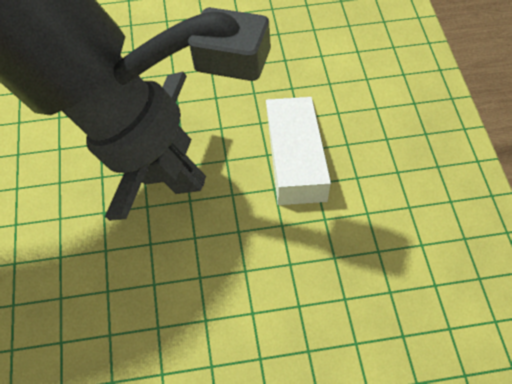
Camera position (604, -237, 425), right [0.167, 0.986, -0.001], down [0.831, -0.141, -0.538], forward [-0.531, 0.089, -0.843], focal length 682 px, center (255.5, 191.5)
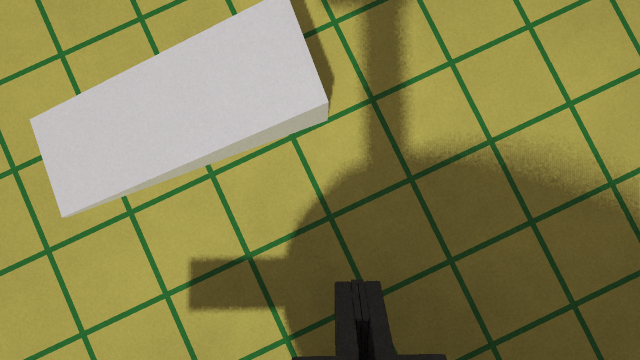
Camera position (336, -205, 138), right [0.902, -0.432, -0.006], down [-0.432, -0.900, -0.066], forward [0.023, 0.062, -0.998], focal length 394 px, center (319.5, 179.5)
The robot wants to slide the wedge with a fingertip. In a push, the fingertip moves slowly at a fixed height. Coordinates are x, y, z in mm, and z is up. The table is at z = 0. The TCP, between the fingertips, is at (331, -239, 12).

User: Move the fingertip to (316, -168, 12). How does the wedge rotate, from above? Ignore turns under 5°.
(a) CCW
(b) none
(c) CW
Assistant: b
